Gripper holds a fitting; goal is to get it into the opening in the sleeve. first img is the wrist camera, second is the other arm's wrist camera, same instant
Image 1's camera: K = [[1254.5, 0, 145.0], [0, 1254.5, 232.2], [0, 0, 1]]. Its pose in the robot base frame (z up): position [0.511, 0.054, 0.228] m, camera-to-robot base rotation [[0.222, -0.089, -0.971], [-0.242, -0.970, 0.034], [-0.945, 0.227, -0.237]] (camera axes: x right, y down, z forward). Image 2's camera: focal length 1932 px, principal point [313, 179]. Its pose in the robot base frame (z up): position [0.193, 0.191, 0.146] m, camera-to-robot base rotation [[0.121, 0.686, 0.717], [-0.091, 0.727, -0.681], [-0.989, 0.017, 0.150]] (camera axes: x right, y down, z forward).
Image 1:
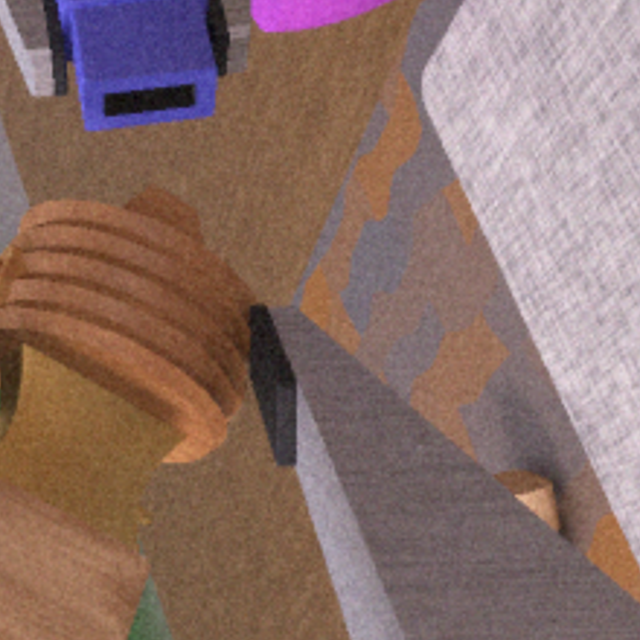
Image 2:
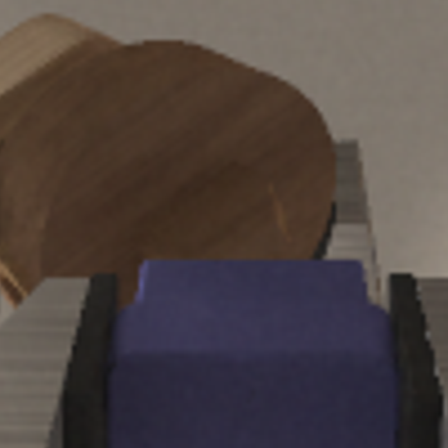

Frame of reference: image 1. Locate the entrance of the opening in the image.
[150, 100]
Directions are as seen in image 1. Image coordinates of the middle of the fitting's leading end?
[171, 201]
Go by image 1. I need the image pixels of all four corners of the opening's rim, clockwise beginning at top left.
[103, 94], [196, 82], [195, 106], [104, 117]
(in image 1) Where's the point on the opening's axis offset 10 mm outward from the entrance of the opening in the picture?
[160, 152]
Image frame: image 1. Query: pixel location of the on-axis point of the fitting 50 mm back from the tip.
[46, 517]
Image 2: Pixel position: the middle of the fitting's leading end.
[253, 252]
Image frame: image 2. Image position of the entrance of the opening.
[253, 318]
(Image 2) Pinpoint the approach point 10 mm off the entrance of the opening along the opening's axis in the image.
[253, 282]
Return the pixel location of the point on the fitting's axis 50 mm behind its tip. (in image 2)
[66, 141]
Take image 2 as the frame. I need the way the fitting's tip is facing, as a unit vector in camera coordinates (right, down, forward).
[0.49, 0.24, -0.84]
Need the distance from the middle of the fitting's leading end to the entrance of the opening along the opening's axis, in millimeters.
18.8 mm
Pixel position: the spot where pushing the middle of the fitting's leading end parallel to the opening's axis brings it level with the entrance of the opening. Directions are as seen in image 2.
[253, 318]
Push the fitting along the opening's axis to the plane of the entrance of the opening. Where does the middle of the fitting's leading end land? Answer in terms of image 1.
[150, 100]
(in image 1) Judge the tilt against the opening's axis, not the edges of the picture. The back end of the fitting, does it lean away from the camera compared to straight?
No
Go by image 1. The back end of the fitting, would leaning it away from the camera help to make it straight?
Yes
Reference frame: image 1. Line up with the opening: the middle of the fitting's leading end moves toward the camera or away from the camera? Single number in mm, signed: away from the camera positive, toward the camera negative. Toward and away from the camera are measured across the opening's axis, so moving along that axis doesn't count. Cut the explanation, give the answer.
0.0
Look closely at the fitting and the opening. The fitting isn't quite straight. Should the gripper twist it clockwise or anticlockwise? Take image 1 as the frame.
anticlockwise
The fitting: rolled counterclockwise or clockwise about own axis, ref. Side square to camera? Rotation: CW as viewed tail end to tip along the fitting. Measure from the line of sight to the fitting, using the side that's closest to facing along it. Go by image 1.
clockwise
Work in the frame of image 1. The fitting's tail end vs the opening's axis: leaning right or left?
left
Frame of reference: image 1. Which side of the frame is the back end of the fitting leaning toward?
Left
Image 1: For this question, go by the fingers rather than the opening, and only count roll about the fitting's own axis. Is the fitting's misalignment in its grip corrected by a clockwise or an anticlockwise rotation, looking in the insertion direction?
Anticlockwise
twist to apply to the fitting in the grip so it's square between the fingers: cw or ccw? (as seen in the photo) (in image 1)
ccw
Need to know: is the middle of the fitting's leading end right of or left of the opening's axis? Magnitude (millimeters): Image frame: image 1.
0.0 mm
